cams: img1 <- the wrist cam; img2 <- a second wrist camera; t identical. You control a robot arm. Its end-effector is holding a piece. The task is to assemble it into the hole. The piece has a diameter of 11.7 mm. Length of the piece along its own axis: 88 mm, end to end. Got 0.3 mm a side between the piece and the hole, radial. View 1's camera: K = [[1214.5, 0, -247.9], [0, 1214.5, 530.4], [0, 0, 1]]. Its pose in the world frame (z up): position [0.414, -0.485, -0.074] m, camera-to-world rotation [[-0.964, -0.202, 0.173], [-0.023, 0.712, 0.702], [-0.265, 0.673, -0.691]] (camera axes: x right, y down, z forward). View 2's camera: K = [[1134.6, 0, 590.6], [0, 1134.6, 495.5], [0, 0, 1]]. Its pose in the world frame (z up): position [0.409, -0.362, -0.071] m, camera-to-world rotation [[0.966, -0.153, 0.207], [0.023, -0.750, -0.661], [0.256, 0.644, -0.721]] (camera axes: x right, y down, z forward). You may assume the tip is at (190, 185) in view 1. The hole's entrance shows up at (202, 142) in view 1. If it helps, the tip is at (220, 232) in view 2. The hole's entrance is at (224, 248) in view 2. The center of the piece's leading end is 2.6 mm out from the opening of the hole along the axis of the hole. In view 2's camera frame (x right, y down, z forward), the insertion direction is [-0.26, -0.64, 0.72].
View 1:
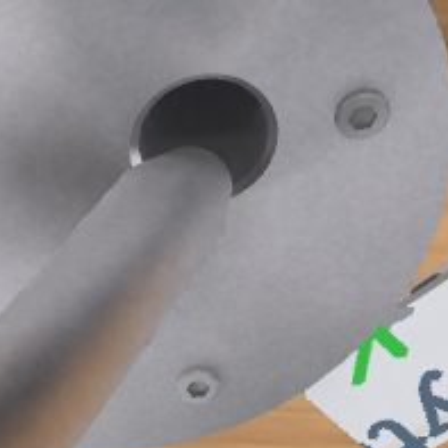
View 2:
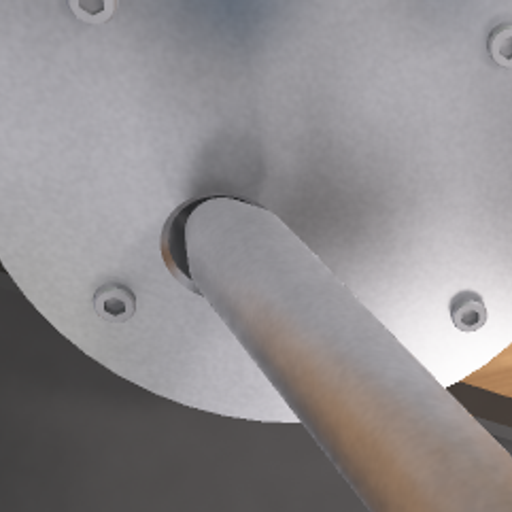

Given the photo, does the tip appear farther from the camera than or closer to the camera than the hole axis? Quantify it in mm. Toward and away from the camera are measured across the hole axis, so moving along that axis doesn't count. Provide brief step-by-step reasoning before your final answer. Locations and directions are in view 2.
View 2: tip at (220, 232), hole at (224, 248)
View 1: tip at (190, 185), hole at (202, 142)
Let g be the gap along the axis, d the offset away from view 2's camera, and s the offset to the right in view 2
s ≈ -0.3 mm
In view 2 it looks -1.7 mm out along the axis: 0.48 g + 0.88 d = -1.7
In view 1 it looks 4.0 mm out along the axis: 0.43 g - 0.83 d - 0.35 s = 4.0
Solving: g = 2.6 mm, d = -3.3 mm
Final answer: 3.3 mm closer
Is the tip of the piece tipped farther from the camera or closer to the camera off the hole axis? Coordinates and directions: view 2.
farther
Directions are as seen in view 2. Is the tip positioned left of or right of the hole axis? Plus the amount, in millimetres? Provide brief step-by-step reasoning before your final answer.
Tip at (220, 232), hole at (224, 248)
Gap along the axis ≈ 2.6 mm
Pushed straight in, it lands at (220, 221)
Its miss has a component of 2.9 px left
Scale that way ≈ 9.17 px/mm
Offset = 2.9 / 9.17 = 0.3 mm
Final answer: 0.3 mm left
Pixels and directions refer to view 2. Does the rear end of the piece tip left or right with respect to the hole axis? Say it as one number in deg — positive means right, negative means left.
+18
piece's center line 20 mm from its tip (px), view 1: (114, 280)
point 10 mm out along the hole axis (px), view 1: (201, 190)
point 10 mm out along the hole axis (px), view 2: (226, 292)
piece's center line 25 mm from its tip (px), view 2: (307, 331)
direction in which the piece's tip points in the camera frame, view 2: [-0.55, -0.54, 0.64]
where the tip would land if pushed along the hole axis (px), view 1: (191, 173)
